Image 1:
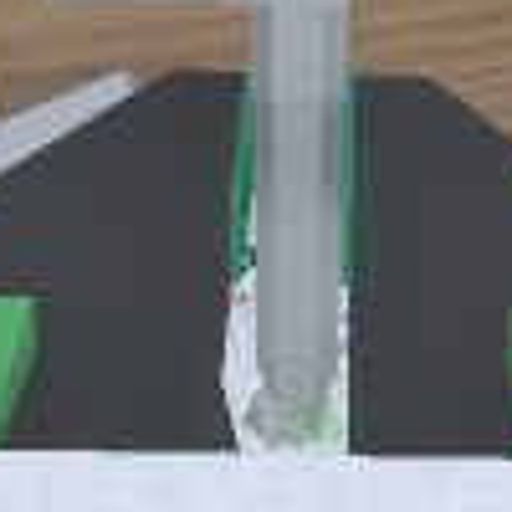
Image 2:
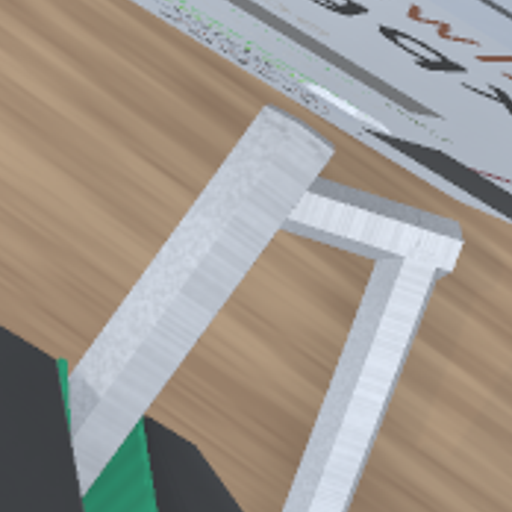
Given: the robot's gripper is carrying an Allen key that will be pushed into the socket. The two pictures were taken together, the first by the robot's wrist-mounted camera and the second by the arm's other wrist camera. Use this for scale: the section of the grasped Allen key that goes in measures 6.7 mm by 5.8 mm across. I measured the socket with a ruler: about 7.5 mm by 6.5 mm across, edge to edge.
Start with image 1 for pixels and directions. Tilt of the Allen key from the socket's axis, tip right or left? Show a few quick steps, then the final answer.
Tip at x=297, y=376
30 mm back along its center line: x=298, y=129
If it were straight, that would be at x=265, y=111
The difference has a component of 29.8 px right
At about 13.66 px/mm, that's 29.8 / 13.66 = 2.2 mm
Its tail end leans asin(2.2 / 30) = 4° that way, so its tip points left
=> left
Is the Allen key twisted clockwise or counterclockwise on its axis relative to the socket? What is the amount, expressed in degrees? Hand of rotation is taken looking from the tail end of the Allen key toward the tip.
clockwise, 16 degrees
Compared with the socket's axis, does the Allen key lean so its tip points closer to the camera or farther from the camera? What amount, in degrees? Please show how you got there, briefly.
If it were straight, the Allen key would be seen about 39° from end-on
It's seen about 35° from end-on
Its tail end leans 39 - 35 = 4° closer to the camera, so its tip points farther from the camera
=> farther, 4 degrees
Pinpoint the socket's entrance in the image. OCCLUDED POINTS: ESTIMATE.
x=285, y=406
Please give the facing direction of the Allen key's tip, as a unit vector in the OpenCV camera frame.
[-0.03, 0.79, 0.62]
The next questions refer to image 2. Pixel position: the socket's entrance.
x=341, y=103
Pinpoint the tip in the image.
x=301, y=126
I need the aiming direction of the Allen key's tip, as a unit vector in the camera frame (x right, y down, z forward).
[0.58, -0.82, -0.06]
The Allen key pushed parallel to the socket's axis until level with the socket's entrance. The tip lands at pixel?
x=323, y=93
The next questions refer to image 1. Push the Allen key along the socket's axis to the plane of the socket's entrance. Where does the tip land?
x=299, y=397
